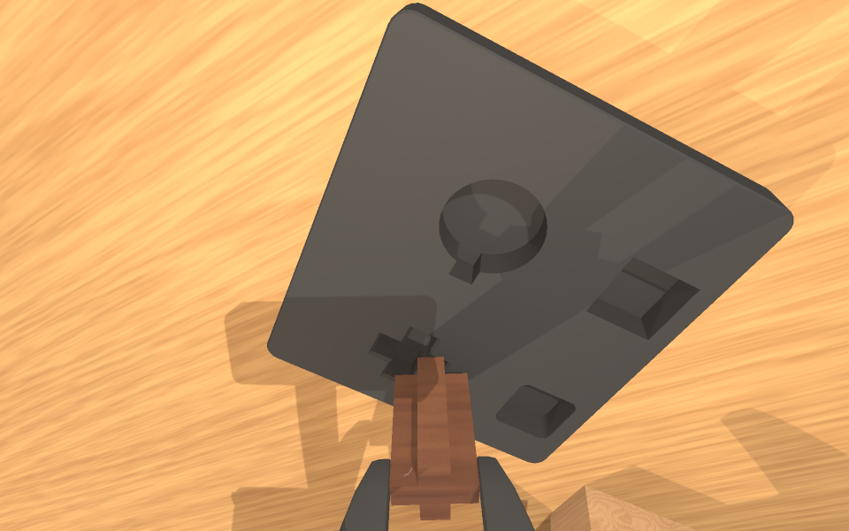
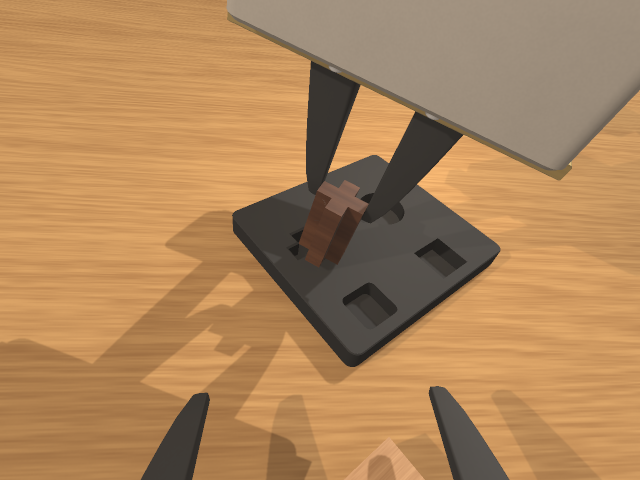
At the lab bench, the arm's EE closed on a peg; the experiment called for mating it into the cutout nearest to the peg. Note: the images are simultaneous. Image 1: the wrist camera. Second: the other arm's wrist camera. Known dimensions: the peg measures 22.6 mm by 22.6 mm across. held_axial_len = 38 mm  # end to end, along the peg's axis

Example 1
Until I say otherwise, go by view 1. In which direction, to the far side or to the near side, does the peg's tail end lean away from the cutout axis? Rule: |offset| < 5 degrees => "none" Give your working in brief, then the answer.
Tip at (431, 383)
30 mm back along its center line: (433, 466)
If it were straight, that would be at (417, 466)
The difference has a component of 2.1 px to the near side
At about 2.25 px/mm, that's 2.1 / 2.25 = 0.9 mm
Its tail end leans asin(0.9 / 30) = 2° that way, so its tip points to the far side
Answer: none
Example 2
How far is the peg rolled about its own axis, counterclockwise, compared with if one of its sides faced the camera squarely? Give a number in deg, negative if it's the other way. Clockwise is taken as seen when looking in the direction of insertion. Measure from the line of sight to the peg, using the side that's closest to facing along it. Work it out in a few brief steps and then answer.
Across its tip, its midline runs from (395, 384) to (467, 382)
Square to the camera, that would run from (395, 384) to (467, 382)
So it's rolled about 0°
Answer: 0
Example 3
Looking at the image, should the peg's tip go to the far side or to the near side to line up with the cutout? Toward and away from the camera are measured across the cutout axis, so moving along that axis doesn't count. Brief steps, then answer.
View 1: tip at (431, 383), cutout at (409, 358)
View 2: tip at (321, 249), cutout at (310, 244)
Let g be the gap along the axis, d the offset away from view 1's camera, and s the offset to the right in view 1
s ≈ 8.4 mm
In view 1 it looks 6.0 mm out along the axis: 0.71 g + 0.7 d - 0.03 s = 6.0
In view 2 it looks -1.6 mm out along the axis: 0.68 g - 0.65 d - 0.35 s = -1.6
Solving: g = 5.3 mm, d = 3.5 mm
Answer: near side
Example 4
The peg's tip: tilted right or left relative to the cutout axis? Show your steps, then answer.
Tip at (431, 383)
30 mm back along its center line: (433, 466)
If it were straight, that would be at (417, 466)
The difference has a component of 15.8 px right
At about 3.74 px/mm, that's 15.8 / 3.74 = 4.2 mm
Its tail end leans asin(4.2 / 30) = 8° that way, so its tip points left
Answer: left
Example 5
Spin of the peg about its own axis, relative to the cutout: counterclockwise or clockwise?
counterclockwise
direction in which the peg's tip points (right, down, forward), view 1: [-0.01, -0.55, 0.84]
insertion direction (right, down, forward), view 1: [0.13, -0.55, 0.82]
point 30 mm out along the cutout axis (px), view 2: (317, 202)
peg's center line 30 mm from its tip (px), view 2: (337, 209)
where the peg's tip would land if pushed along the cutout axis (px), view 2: (319, 255)
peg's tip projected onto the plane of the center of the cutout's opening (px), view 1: (433, 371)
